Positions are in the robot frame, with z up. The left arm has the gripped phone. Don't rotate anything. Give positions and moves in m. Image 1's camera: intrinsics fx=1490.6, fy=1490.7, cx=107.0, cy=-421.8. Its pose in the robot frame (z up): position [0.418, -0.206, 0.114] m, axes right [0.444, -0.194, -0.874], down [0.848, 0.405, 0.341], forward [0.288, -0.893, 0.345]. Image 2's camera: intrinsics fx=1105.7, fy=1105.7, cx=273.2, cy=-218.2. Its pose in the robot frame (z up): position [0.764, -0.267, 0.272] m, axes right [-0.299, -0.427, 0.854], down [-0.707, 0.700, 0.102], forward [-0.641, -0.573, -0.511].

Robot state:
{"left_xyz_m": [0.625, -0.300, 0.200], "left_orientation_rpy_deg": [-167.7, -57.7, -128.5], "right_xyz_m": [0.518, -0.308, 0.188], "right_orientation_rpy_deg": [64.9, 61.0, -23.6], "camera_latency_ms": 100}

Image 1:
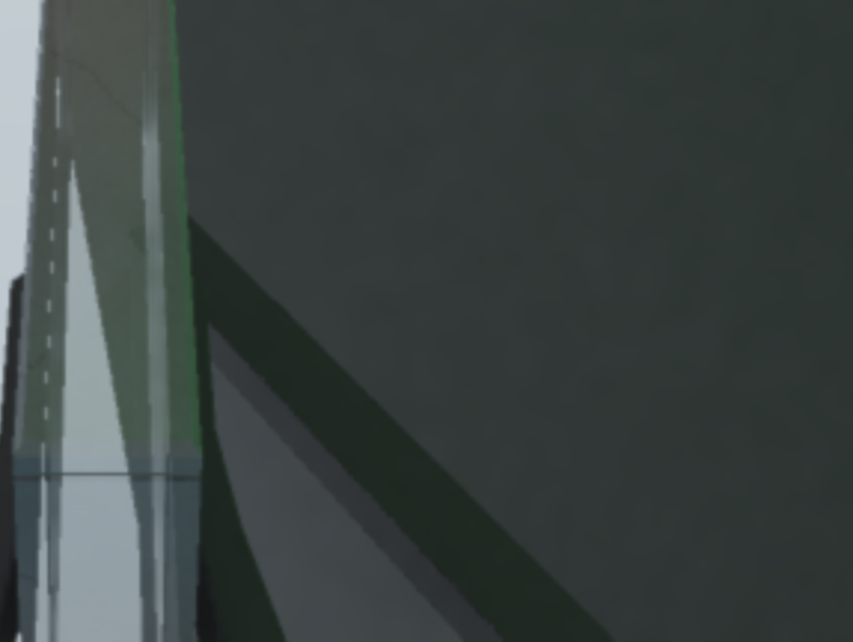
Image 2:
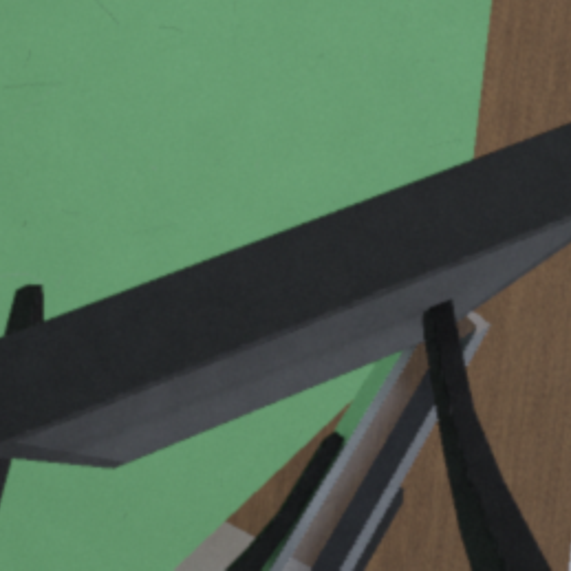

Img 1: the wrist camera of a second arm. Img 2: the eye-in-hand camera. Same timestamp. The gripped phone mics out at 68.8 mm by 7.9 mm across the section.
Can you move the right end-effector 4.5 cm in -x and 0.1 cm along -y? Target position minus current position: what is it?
[-0.045, -0.001, 0.000]
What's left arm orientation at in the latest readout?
[-167.7, -57.7, -128.5]
